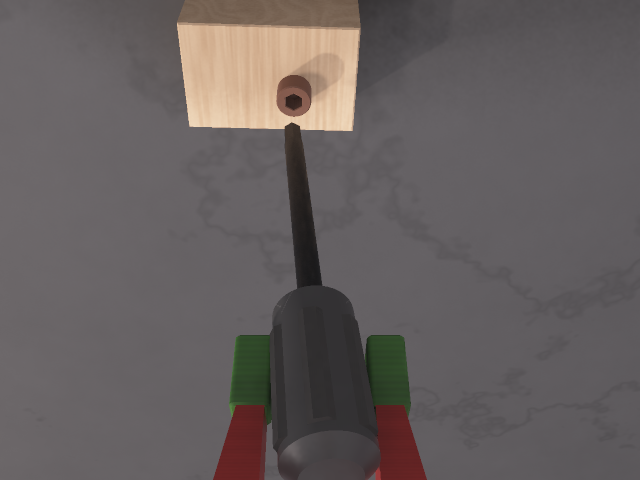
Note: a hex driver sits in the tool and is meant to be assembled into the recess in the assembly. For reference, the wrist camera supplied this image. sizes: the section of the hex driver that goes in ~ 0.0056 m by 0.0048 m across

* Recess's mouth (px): (293, 102)
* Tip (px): (292, 129)
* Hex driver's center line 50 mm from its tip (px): (302, 221)
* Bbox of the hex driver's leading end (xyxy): [284, 122, 300, 137]
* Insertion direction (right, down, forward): [0.00, -0.68, 0.74]
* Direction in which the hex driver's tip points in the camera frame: [-0.09, -0.59, 0.80]
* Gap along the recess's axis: 16.4 mm
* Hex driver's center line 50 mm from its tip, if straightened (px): (285, 238)
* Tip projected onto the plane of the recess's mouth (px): (293, 102)
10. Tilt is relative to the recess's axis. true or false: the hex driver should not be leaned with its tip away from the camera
true
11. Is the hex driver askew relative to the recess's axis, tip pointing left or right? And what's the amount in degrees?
Left, 4.4 deg
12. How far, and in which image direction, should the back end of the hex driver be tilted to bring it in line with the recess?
4.4° to the left
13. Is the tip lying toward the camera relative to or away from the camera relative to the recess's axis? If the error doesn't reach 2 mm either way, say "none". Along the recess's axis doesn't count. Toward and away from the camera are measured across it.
none
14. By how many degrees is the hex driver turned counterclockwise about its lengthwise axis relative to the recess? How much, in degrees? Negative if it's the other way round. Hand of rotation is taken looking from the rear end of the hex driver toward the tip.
1.8
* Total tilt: 7.8 deg
